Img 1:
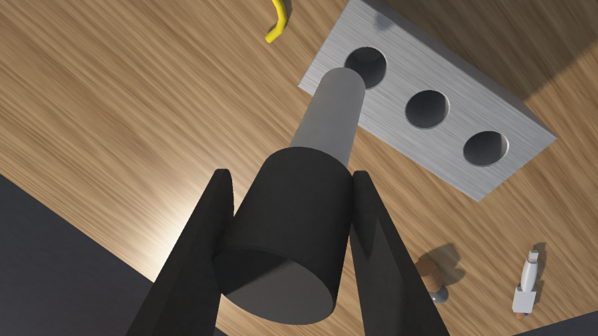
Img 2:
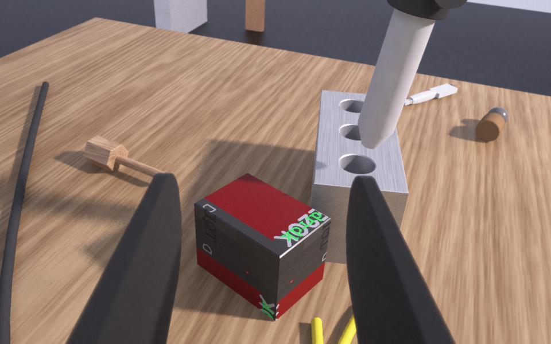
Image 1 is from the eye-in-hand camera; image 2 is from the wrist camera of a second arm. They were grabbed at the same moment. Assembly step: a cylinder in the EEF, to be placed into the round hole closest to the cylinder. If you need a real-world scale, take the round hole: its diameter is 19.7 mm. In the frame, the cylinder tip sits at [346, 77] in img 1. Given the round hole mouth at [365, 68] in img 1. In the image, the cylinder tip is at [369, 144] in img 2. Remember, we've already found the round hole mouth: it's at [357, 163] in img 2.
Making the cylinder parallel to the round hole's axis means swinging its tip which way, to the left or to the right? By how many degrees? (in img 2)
Right, 8°
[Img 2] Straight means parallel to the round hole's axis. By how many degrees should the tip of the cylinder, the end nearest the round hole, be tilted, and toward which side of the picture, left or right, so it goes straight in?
8° to the right
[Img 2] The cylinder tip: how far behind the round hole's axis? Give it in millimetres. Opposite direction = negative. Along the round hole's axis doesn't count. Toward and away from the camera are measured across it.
-6.2
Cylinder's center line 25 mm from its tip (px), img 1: [336, 105]
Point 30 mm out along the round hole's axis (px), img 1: [363, 89]
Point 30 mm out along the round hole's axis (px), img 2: [365, 115]
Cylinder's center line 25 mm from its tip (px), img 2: [384, 102]
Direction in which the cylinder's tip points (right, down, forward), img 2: [-0.19, 0.81, 0.55]
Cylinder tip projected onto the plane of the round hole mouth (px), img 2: [364, 171]
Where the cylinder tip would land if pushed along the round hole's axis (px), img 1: [348, 67]
